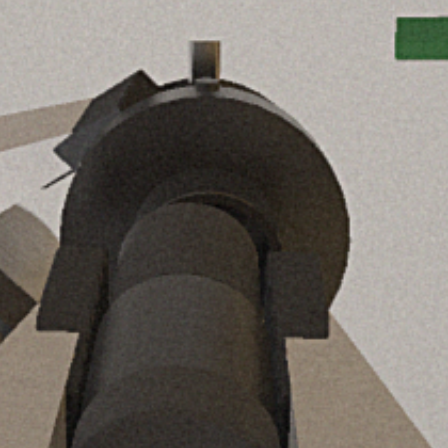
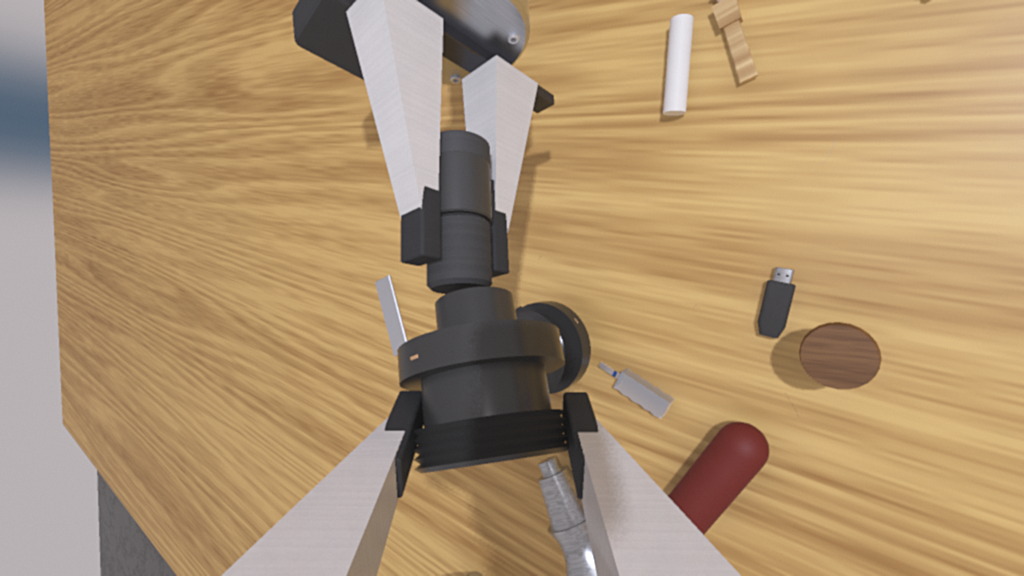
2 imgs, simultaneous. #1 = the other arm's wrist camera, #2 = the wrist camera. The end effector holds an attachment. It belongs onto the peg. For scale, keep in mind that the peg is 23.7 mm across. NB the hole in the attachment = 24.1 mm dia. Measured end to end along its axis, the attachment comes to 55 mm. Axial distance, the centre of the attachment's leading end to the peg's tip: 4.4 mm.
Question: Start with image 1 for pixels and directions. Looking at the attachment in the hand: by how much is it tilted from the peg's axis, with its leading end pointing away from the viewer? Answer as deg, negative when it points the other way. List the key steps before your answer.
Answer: Leading end at (207, 269)
50 mm back along its center line: (202, 189)
If it were straight, that would be at (210, 155)
The difference has a component of 33.8 px away from the viewer
At about 4.1 px/mm, that's 33.8 / 4.1 = 8.2 mm
Its rear end leans asin(8.2 / 50) = 9° that way, so its leading end points toward the viewer
Final answer: -9
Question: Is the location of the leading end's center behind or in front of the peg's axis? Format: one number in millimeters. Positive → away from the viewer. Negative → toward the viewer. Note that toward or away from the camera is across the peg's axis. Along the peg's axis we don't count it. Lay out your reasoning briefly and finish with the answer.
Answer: Image 1: leading end at (207, 269), peg at (188, 261)
Image 2: leading end at (474, 300), peg at (459, 289)
Let g be the gap along the axis, d the offset away from image 1's camera, and s the offset to the right in image 1
s ≈ 3.3 mm
In image 1 it looks -1.1 mm out along the axis: 0.49 g - 0.87 d + 0.02 s = -1.1
In image 2 it looks 4.1 mm out along the axis: 0.98 g - 0.16 d + 0.13 s = 4.1
Solving: g = 4.4 mm, d = 3.8 mm
Final answer: 3.8
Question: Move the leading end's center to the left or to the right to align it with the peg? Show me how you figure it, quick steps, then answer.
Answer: Leading end at (207, 269), peg at (188, 261)
Gap along the axis ≈ 4.4 mm
Pushed straight on, it lands at (206, 282)
Its miss has a component of 19.2 px to the right
Scale that way ≈ 5.85 px/mm
Offset = 19.2 / 5.85 = 3.3 mm
Final answer: left
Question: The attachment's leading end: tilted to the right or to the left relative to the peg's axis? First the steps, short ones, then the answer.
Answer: Leading end at (207, 269)
50 mm back along its center line: (202, 189)
If it were straight, that would be at (210, 155)
The difference has a component of 6.7 px to the left
At about 4.46 px/mm, that's 6.7 / 4.46 = 1.5 mm
Its rear end leans asin(1.5 / 50) = 2° that way, so its leading end points to the right
Final answer: right
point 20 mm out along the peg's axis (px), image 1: (192, 208)
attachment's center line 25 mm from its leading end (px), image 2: (482, 369)
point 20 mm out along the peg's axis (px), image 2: (461, 344)
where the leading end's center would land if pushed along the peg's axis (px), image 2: (473, 288)
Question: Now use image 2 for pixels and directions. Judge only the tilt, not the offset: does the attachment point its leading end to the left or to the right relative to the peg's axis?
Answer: left
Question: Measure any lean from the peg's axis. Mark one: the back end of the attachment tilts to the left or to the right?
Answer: right
